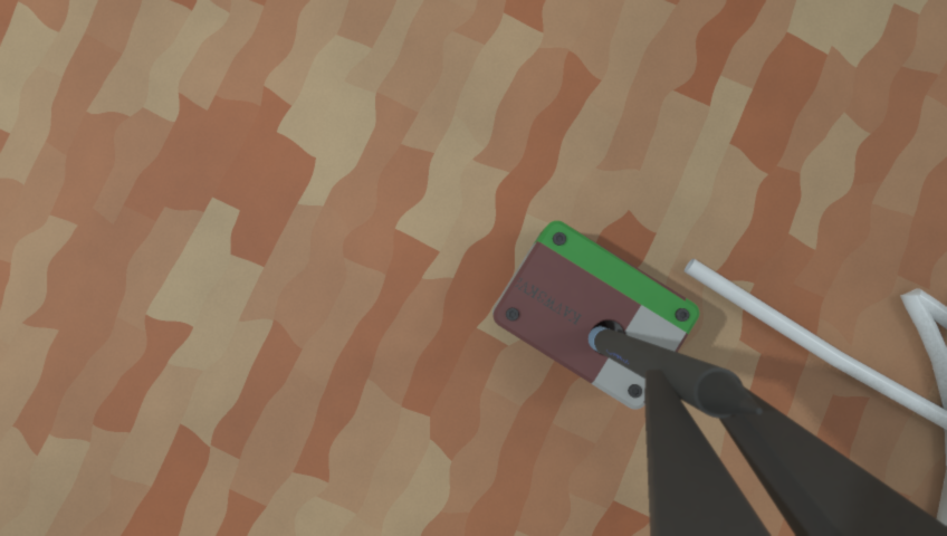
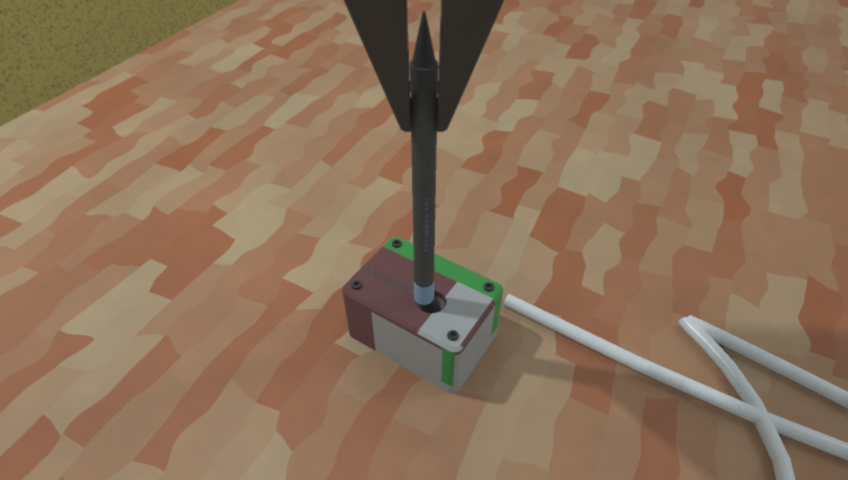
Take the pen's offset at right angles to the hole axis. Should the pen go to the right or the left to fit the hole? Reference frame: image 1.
It should go to the right.

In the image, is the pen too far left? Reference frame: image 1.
Yes
